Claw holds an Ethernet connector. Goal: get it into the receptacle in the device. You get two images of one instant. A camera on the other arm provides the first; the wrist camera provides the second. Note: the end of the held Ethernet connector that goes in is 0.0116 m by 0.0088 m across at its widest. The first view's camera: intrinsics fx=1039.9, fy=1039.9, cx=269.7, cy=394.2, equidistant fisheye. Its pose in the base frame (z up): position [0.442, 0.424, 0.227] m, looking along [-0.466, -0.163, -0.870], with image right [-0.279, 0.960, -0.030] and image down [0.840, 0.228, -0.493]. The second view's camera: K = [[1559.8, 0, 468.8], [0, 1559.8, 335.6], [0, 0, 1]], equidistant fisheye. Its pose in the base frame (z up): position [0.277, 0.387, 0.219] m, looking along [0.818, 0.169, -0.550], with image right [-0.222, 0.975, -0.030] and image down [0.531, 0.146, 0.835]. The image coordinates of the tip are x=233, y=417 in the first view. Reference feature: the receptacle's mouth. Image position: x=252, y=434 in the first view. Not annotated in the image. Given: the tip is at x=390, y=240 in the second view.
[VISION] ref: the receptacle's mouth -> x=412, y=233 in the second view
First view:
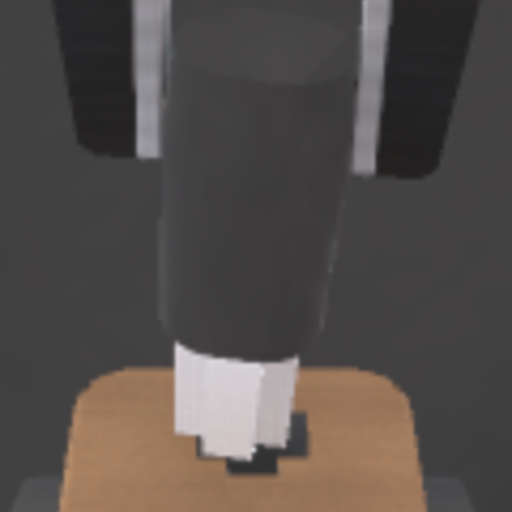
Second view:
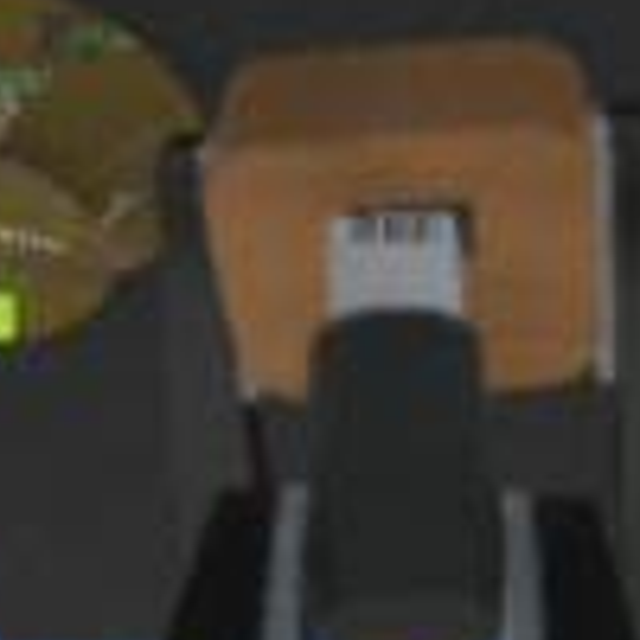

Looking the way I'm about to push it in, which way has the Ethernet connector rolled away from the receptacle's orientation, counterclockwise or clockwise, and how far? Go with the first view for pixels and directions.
Clockwise, 7°.

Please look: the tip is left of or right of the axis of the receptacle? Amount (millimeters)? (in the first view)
Left, 2.0 mm
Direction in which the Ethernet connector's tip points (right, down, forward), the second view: [-0.07, -0.71, 0.70]
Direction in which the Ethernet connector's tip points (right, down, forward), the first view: [-0.08, 0.65, 0.76]
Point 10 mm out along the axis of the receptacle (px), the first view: x=253, y=366

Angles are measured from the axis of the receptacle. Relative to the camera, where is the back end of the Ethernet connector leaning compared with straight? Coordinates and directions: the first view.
Toward the camera

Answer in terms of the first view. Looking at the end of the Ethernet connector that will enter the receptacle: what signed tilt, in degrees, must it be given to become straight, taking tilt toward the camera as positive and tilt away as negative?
4°
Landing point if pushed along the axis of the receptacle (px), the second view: x=391, y=228
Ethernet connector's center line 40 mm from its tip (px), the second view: x=407, y=589

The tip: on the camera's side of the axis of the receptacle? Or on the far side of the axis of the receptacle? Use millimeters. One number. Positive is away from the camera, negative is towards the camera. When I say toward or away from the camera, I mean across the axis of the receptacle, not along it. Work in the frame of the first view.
0.8

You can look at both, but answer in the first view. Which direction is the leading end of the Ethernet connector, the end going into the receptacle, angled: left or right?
left
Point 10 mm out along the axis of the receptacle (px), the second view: x=410, y=301
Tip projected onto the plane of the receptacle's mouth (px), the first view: x=234, y=429
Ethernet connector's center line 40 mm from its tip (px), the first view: x=261, y=92
